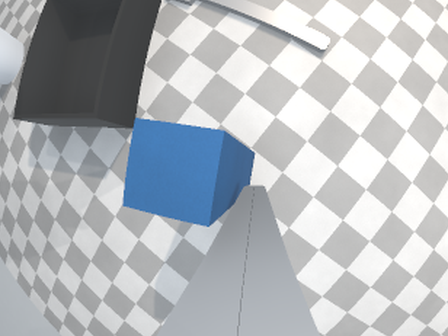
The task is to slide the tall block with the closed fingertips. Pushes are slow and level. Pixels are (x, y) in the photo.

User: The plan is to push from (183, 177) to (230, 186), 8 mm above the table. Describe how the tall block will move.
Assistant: It slides, and turns counterclockwise by about 50° (seen from above).

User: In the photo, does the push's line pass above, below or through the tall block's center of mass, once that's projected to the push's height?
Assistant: Below it

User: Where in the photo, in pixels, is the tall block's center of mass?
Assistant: (213, 169)

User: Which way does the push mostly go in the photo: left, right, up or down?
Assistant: right
